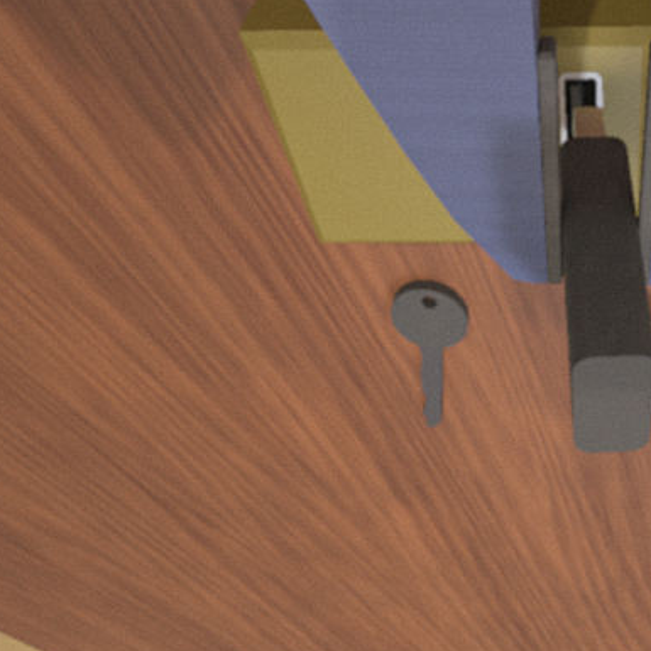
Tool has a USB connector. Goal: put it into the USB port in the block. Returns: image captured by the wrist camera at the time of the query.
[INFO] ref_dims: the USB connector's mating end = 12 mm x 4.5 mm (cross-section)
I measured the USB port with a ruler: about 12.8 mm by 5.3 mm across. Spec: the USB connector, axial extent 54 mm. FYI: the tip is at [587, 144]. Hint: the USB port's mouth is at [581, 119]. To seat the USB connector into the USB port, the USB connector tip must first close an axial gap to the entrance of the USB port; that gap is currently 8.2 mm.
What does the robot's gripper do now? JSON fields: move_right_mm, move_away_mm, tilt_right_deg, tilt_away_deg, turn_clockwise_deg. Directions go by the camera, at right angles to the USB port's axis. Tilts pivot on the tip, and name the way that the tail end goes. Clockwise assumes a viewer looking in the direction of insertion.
{"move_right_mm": -1.2, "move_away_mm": 0.5, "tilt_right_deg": -5, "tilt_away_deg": -2, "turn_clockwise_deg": -2}
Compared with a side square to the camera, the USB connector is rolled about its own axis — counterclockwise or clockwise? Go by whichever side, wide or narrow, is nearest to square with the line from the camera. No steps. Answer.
Clockwise
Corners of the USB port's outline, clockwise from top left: [563, 78], [596, 77], [597, 156], [567, 156]
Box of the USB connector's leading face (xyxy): [573, 106, 603, 179]
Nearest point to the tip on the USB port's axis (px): [580, 147]
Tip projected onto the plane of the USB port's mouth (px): [589, 116]
